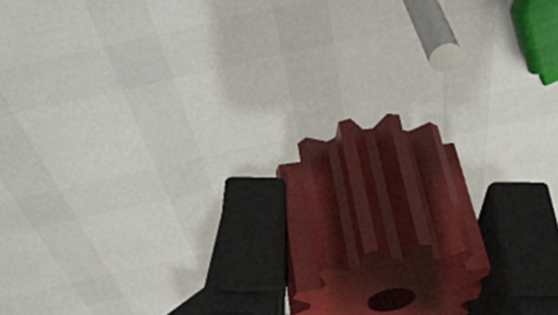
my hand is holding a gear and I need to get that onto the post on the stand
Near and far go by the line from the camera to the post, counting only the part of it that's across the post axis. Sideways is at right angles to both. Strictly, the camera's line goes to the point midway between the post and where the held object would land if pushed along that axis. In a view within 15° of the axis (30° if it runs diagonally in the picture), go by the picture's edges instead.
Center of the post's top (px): (445, 57)
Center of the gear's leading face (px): (365, 177)
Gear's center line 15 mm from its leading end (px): (381, 251)
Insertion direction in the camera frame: [-0.16, -0.78, 0.60]
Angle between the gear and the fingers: 11°
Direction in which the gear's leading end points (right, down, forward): [-0.13, -0.86, 0.49]
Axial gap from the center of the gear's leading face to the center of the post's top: 37.0 mm
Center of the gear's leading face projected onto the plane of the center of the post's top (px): (327, 47)
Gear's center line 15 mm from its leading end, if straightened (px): (384, 244)

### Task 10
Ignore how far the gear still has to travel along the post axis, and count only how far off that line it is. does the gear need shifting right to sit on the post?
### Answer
yes

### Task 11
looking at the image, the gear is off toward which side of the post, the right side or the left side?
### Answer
the left side

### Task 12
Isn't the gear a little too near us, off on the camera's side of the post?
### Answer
Yes

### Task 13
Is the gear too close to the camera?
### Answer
Yes.

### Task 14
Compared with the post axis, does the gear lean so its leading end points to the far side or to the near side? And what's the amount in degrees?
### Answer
7° to the near side

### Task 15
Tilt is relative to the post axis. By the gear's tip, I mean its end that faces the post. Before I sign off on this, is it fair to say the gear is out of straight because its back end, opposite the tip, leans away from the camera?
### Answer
Yes

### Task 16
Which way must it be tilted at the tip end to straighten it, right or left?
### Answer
left

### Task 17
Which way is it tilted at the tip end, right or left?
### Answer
right
